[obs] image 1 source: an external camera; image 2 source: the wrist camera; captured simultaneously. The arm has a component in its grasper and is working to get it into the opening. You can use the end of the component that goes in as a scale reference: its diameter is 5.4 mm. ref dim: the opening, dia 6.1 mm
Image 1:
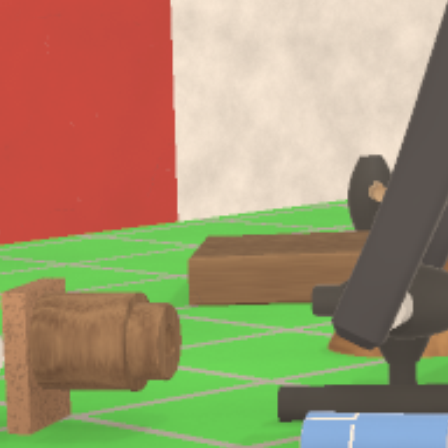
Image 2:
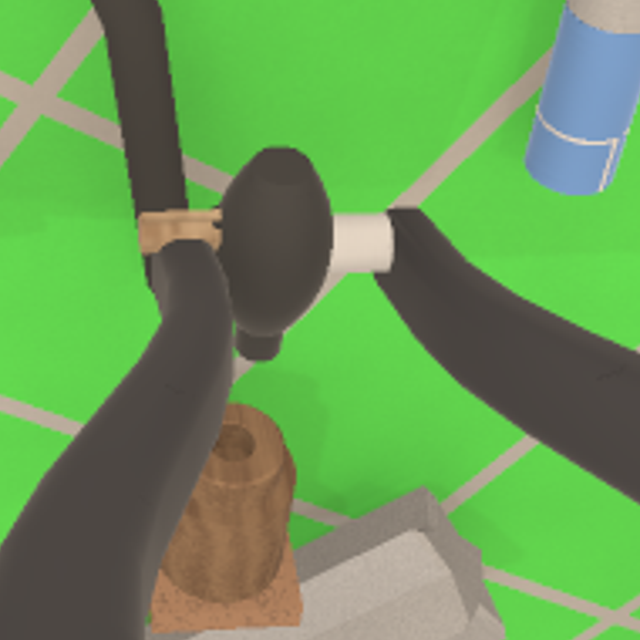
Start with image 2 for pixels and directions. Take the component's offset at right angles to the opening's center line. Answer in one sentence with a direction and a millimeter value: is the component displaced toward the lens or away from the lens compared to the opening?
It is displaced 7.3 mm toward the lens.
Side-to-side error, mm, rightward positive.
1.6 mm
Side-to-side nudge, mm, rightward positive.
-1.6 mm
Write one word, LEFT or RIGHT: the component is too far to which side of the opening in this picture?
RIGHT
